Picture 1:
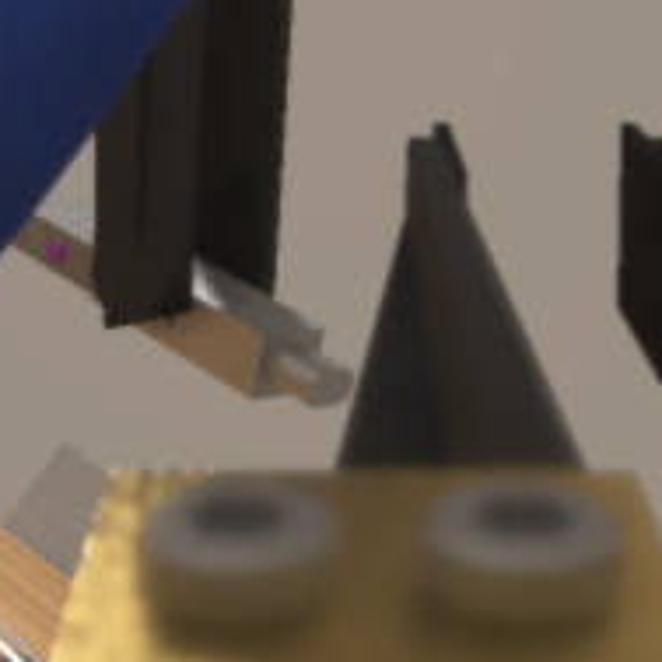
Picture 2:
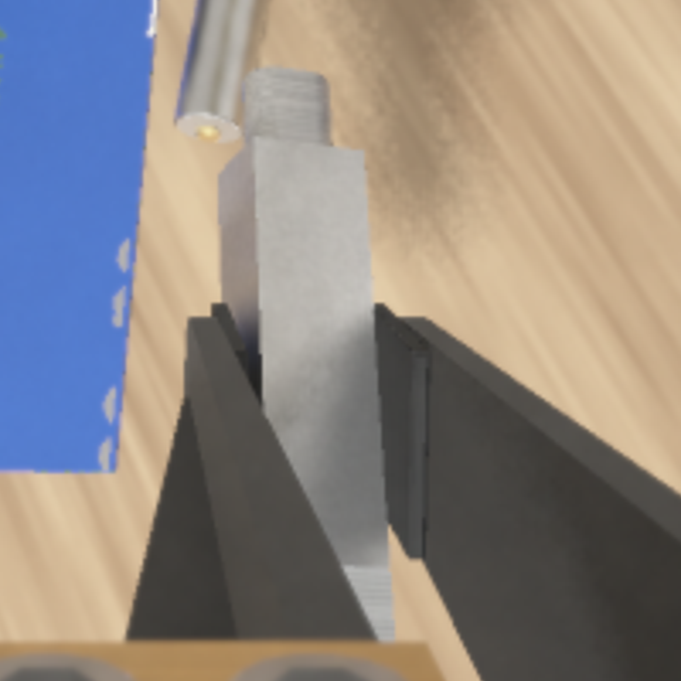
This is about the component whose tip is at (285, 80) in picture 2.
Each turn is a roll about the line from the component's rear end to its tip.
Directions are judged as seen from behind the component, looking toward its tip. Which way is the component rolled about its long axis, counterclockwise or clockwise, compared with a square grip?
Clockwise
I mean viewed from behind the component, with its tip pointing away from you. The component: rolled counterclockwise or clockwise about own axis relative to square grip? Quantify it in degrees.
Clockwise, 17°
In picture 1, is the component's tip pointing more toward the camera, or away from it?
Toward
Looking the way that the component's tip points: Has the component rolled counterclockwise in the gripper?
No
